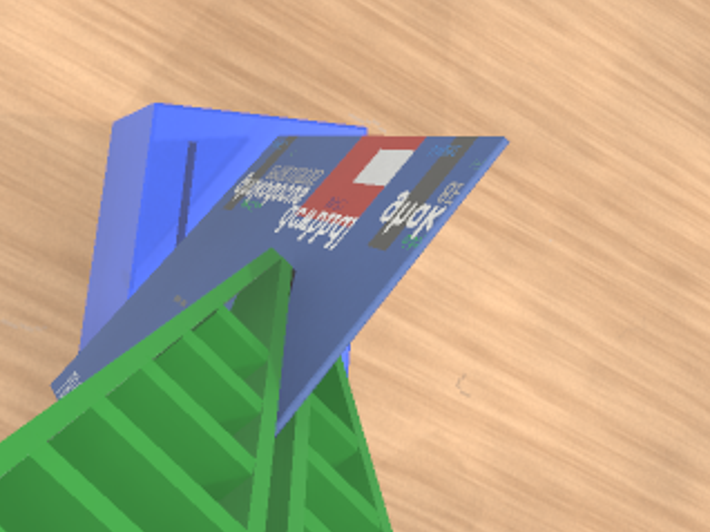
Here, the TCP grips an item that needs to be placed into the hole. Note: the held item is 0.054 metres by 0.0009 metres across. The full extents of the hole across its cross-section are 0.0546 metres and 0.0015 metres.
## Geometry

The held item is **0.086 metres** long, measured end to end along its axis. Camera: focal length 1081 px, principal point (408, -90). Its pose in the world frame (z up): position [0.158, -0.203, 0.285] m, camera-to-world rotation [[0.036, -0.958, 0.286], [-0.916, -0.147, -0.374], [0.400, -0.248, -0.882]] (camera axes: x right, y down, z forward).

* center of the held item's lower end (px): (172, 254)
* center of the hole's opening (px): (172, 301)
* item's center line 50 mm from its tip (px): (250, 293)
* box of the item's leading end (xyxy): [56, 140, 276, 381]
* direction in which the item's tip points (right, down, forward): [-0.40, 0.18, 0.90]
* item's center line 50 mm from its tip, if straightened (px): (252, 266)
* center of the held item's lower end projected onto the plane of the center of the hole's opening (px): (166, 253)
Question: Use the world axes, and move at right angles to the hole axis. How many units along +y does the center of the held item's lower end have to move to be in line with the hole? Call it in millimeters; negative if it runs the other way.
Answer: -1.9
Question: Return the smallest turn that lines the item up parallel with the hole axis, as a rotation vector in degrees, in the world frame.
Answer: [0, 4, 0]
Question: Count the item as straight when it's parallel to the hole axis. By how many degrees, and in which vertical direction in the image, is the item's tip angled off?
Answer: 3.8° up
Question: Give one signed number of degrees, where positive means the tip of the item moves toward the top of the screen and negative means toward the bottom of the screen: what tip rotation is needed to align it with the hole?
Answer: -3.8
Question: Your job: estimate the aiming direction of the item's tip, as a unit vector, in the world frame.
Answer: [0.07, 0.00, -1.00]
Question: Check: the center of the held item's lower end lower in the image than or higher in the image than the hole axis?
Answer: higher
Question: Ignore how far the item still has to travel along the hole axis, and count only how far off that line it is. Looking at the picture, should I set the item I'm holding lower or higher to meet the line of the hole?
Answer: lower
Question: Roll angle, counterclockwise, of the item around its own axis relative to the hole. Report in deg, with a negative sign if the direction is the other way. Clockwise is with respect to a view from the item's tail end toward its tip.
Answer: -37.5
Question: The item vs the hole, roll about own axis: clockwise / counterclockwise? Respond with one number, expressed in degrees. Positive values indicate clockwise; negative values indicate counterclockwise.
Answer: +37.5
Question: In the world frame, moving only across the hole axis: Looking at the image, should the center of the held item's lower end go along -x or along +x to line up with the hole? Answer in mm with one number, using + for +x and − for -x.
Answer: -7.9
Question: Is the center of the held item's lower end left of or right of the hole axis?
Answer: left
